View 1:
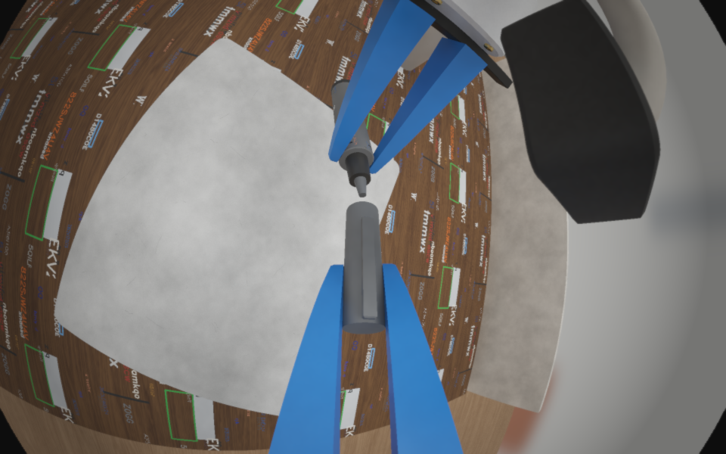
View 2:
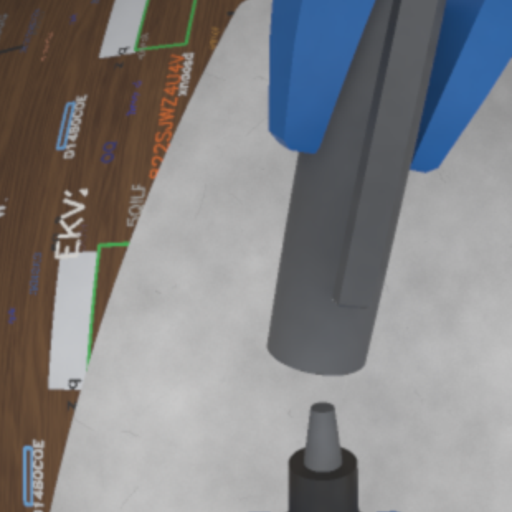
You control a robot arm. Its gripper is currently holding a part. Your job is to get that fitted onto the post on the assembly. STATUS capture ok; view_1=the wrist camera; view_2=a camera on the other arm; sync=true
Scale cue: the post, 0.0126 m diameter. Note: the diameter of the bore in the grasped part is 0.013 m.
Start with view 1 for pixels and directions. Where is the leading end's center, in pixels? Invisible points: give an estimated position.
(362, 212)

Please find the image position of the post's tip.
(362, 195)

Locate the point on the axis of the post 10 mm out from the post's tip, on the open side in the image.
(365, 212)

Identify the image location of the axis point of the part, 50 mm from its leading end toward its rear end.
(363, 312)

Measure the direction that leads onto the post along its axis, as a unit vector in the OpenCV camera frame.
[-0.14, -0.85, 0.51]

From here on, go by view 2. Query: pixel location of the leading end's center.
(316, 354)

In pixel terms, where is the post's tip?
(322, 407)

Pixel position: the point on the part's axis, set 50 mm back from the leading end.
(381, 25)

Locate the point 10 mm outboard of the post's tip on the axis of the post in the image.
(322, 346)

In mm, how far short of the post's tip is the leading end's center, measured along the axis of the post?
7.4 mm

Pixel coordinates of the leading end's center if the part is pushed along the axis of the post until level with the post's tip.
(316, 397)

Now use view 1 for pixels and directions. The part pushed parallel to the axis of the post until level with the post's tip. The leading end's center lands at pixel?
(360, 200)

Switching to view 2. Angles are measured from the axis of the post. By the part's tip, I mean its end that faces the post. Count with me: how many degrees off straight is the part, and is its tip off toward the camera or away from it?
3 degrees, away from the camera.

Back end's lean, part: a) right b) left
a

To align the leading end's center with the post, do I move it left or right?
Right

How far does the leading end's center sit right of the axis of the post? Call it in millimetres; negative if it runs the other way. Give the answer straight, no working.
-0.9

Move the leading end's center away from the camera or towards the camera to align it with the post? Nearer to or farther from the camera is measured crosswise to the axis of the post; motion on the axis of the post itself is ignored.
Towards

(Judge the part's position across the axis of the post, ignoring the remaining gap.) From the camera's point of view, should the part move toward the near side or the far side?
Toward the near side.
